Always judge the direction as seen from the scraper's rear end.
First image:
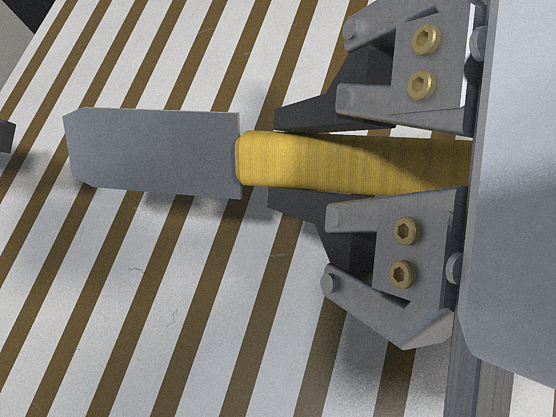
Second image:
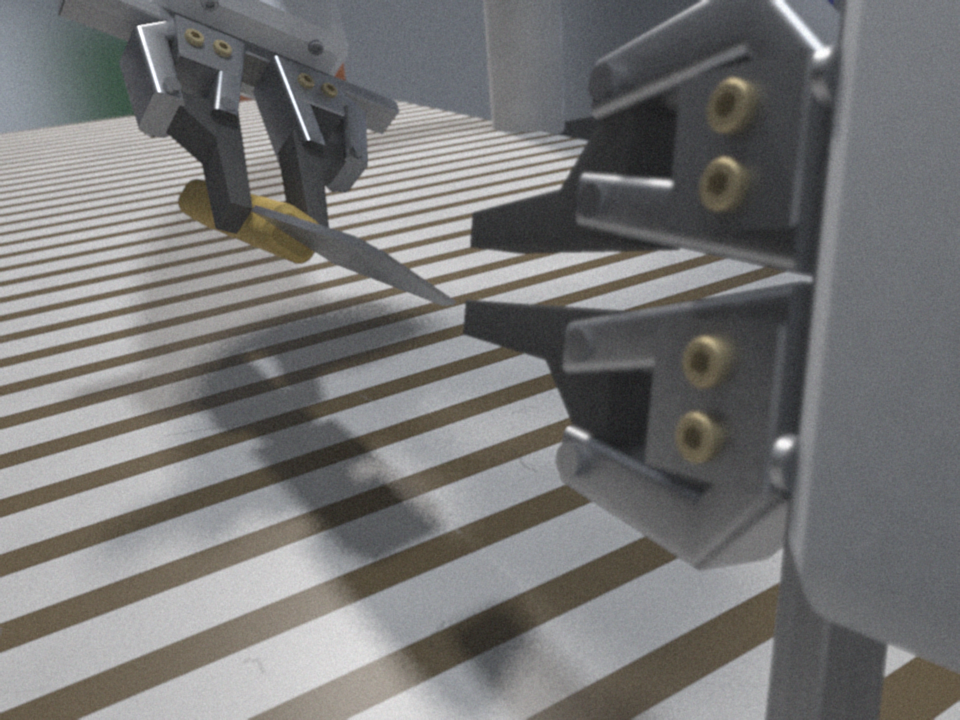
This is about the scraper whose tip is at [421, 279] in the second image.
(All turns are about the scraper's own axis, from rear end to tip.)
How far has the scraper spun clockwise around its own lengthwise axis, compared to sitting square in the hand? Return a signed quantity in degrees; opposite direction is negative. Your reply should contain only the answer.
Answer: -17
